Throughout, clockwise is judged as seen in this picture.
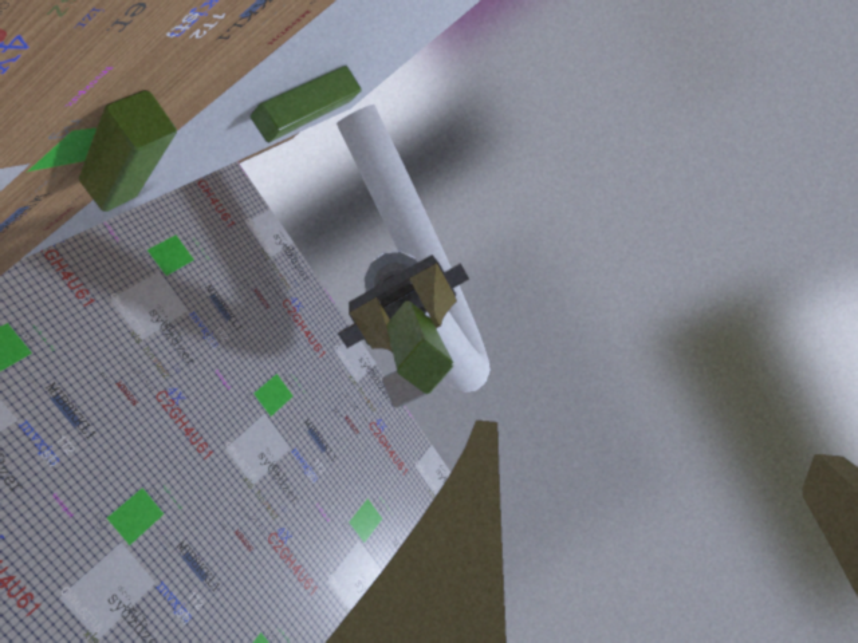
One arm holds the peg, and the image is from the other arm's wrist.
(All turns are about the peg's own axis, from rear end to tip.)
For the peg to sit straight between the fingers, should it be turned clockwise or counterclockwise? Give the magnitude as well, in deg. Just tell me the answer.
21° clockwise

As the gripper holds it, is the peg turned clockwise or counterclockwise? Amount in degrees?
21° counterclockwise

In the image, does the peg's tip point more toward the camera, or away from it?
Toward
